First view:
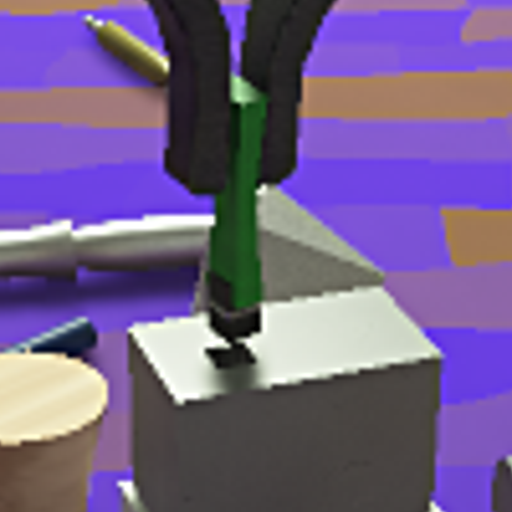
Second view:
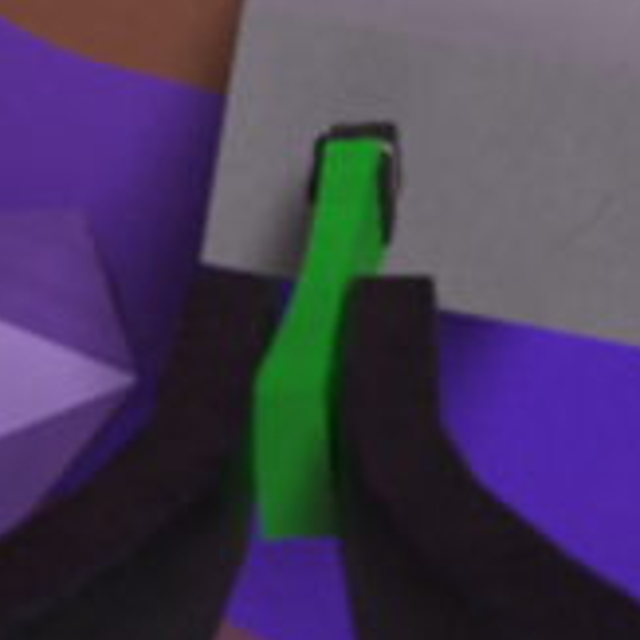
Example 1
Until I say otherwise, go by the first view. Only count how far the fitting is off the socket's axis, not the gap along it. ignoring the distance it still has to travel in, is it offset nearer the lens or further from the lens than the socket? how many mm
further from the lens, 3.6 mm
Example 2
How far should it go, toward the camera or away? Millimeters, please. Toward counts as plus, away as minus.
+3.6 mm
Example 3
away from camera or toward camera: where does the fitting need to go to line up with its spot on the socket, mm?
toward camera, 3.6 mm
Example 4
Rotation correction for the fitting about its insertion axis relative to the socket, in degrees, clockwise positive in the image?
+14
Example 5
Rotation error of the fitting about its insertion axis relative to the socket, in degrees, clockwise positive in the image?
-14
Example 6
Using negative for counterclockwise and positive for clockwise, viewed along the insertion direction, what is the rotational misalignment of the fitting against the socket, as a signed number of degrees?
-14°
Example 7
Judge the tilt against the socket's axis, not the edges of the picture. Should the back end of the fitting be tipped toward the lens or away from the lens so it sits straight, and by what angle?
Away from the lens, 4°
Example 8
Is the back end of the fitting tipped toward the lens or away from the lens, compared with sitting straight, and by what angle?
Toward the lens, 4°
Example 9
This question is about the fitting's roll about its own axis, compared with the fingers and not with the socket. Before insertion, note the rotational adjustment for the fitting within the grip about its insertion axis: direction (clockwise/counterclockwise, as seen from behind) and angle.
Clockwise, 5°
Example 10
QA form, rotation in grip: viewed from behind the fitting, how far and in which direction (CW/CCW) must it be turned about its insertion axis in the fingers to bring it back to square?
5° CW
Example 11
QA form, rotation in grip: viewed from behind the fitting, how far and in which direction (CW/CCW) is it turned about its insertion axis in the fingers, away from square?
5° CCW
